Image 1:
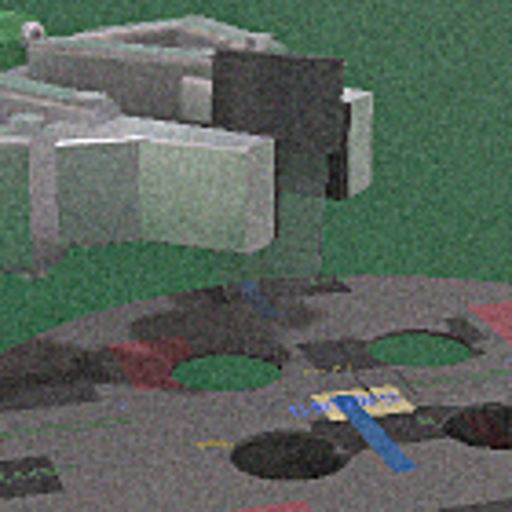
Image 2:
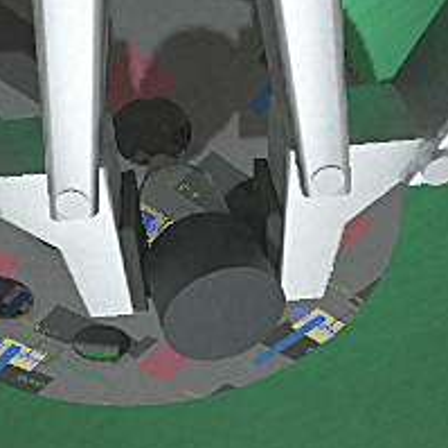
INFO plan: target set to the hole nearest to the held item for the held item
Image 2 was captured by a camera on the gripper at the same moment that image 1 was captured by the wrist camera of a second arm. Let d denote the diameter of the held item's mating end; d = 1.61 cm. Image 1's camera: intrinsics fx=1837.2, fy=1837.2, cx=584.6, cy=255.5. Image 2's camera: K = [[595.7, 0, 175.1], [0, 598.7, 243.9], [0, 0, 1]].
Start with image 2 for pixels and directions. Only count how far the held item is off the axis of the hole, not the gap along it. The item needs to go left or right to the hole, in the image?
Left

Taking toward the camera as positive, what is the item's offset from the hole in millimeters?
-5.2 mm

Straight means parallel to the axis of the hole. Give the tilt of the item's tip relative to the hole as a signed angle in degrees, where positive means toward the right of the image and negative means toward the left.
-11°

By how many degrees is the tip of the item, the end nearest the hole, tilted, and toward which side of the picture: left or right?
11° to the left

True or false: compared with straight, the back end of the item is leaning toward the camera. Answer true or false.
true

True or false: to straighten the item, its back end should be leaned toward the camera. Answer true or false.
false

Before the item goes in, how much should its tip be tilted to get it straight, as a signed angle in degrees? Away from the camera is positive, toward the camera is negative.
-4°
